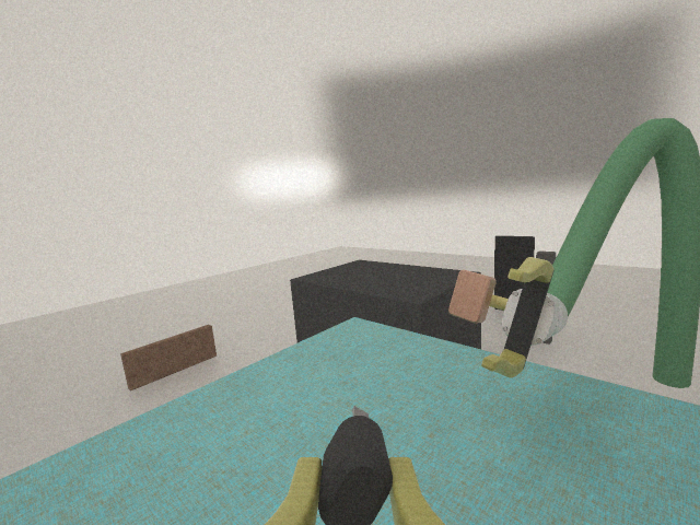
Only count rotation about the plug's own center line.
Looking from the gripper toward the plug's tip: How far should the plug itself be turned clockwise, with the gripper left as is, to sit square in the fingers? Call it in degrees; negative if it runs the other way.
-30
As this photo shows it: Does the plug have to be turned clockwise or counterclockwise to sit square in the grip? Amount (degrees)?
counterclockwise, 30°
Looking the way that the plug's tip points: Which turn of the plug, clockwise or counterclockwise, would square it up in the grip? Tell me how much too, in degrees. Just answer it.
counterclockwise, 30°
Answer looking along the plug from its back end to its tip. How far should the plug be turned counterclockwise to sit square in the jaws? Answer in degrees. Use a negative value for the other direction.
30
